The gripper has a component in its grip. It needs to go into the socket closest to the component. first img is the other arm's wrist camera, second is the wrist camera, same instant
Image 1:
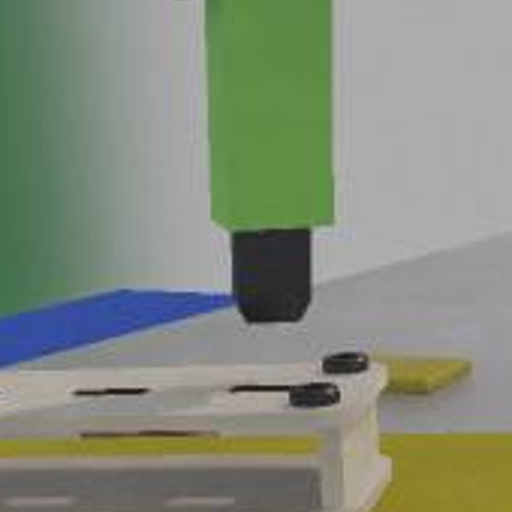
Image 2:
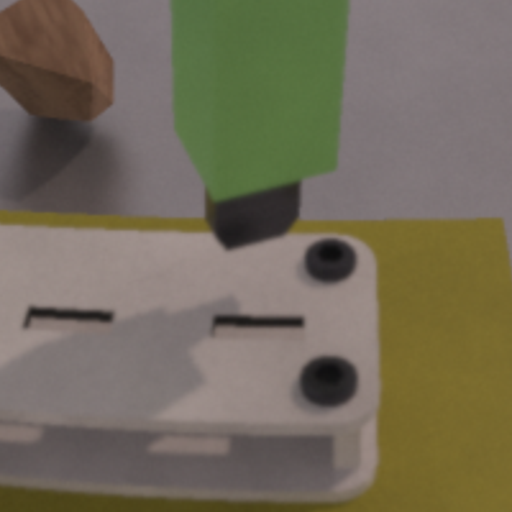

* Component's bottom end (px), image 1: (272, 321)
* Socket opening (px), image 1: (268, 388)
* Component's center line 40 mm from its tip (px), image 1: (267, 9)
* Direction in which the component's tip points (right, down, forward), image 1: [0.03, 0.95, 0.32]
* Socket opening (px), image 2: (258, 327)
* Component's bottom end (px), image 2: (252, 237)
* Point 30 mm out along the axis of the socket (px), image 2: (244, 122)
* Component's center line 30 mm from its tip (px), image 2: (256, 21)
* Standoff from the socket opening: 7.6 mm
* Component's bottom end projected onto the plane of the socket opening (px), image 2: (255, 282)
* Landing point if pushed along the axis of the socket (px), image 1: (276, 376)
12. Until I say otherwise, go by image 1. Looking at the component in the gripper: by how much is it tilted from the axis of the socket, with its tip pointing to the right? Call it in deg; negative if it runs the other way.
-3
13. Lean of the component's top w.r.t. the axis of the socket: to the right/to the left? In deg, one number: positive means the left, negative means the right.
-3
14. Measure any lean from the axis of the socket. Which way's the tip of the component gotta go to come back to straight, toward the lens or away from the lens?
Toward
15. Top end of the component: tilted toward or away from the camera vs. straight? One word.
toward
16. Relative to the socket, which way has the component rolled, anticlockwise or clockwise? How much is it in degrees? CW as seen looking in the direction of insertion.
Anticlockwise, 26°
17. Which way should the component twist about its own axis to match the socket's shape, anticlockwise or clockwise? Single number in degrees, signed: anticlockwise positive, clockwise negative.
-26
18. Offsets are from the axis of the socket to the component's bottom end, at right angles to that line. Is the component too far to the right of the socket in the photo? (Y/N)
Y
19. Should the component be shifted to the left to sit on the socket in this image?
Yes
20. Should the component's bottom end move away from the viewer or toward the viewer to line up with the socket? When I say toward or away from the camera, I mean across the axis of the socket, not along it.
Toward
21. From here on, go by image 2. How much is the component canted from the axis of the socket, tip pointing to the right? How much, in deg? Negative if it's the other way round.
-3
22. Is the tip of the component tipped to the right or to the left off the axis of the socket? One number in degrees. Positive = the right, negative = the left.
-3
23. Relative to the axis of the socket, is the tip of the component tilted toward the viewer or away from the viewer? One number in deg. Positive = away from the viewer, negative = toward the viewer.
1
